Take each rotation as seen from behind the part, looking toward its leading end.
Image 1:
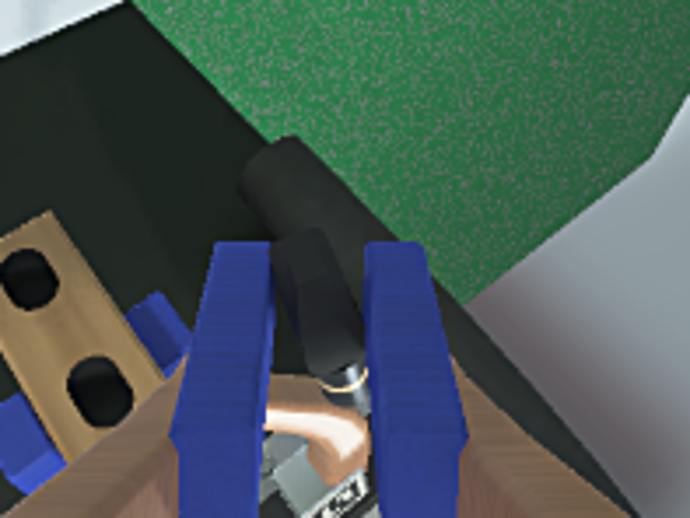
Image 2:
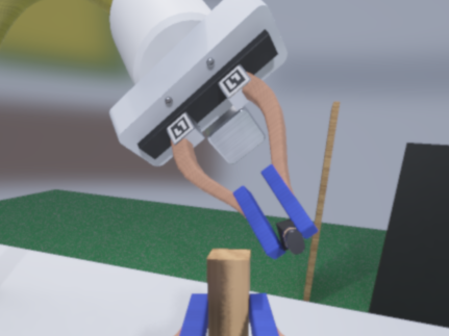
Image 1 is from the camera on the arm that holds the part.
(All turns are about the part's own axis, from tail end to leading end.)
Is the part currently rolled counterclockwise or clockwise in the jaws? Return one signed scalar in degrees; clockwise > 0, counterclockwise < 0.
-20
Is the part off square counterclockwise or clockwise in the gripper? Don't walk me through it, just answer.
counterclockwise
